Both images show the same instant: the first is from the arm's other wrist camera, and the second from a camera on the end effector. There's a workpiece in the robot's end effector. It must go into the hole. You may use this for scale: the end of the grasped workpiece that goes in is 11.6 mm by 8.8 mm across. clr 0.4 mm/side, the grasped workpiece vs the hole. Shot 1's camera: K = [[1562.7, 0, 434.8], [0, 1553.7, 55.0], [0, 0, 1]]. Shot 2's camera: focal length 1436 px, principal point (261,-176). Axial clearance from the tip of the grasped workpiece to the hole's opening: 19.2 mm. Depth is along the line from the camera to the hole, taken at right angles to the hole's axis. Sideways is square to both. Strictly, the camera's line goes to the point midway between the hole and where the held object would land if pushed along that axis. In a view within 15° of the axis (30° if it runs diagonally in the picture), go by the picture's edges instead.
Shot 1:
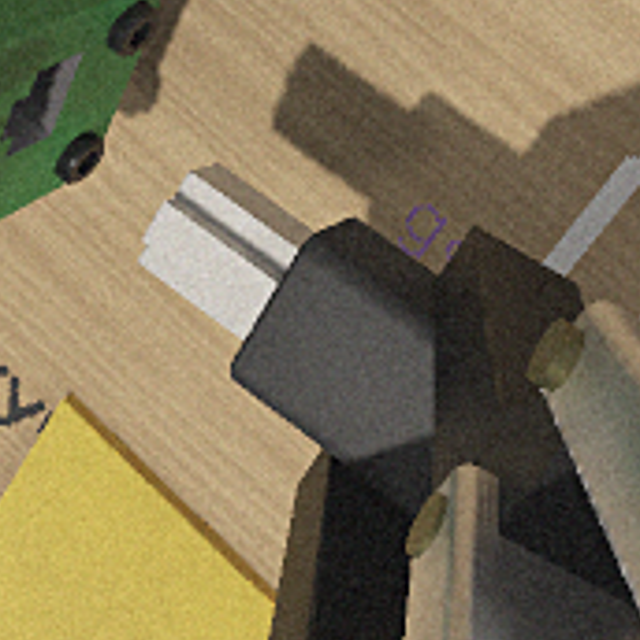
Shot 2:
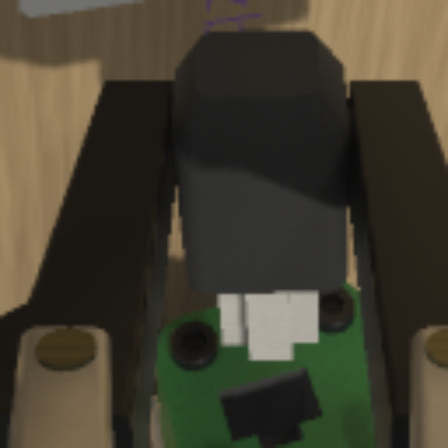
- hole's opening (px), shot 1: (44,105)
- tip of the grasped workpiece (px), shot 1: (177,210)
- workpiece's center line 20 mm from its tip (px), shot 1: (328,321)
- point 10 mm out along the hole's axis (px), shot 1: (112,159)
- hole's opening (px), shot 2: (270,403)
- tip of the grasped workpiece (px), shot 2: (270,321)
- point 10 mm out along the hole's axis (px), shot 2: (270,361)
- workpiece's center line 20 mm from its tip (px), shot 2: (265,219)
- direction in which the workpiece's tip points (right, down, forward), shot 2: [0.03, 0.79, 0.61]
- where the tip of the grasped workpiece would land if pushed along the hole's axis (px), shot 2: (269,404)
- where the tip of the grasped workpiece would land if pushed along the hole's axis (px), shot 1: (43,104)
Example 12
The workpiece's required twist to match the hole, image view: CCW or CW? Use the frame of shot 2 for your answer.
CCW
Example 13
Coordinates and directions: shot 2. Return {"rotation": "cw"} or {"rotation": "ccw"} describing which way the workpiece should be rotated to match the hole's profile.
{"rotation": "ccw"}
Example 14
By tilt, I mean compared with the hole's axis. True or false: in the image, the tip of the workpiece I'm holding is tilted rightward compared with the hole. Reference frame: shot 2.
True
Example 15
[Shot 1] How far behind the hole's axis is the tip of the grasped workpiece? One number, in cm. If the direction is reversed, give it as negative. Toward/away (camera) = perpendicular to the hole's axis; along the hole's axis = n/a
-0.01
